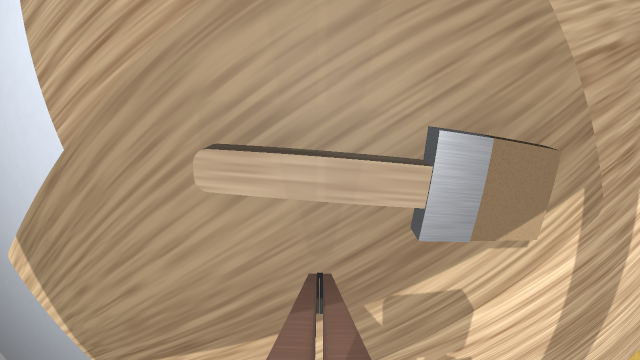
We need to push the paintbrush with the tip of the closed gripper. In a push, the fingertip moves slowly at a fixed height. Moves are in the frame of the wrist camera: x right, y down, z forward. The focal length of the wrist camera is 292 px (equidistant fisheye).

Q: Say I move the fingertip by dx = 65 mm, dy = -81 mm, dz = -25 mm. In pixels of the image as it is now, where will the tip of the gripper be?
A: [477, 95]

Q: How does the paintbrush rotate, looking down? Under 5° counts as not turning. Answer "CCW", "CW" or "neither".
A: CW
